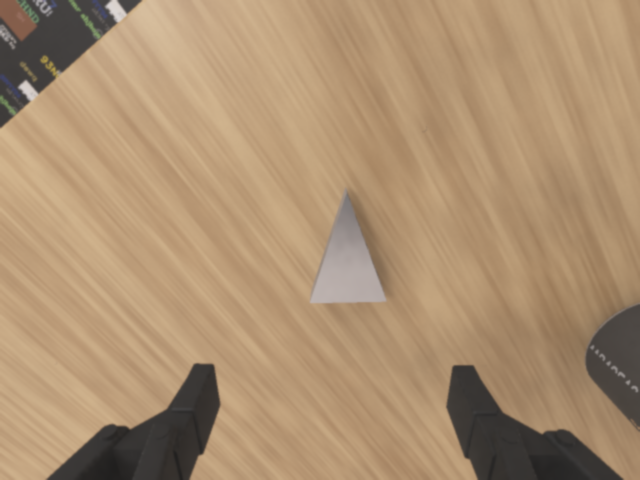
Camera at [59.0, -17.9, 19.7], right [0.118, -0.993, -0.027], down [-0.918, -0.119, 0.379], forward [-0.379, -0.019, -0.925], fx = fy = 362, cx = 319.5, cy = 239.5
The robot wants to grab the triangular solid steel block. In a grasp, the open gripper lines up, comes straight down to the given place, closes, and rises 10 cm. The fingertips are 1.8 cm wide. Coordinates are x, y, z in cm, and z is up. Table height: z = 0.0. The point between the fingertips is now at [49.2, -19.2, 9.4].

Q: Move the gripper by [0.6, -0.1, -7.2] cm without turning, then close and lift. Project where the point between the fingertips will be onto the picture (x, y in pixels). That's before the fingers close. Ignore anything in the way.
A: [335, 278]

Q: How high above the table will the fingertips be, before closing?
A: 2.3 cm

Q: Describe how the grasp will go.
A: The fingers miss it, and close on air.

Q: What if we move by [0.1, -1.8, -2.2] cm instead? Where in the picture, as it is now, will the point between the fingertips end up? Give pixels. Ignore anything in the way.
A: [375, 348]

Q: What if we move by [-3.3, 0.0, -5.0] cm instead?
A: [323, 363]

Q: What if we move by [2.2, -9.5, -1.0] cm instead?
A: [594, 350]

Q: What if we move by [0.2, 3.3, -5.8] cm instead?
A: [267, 289]
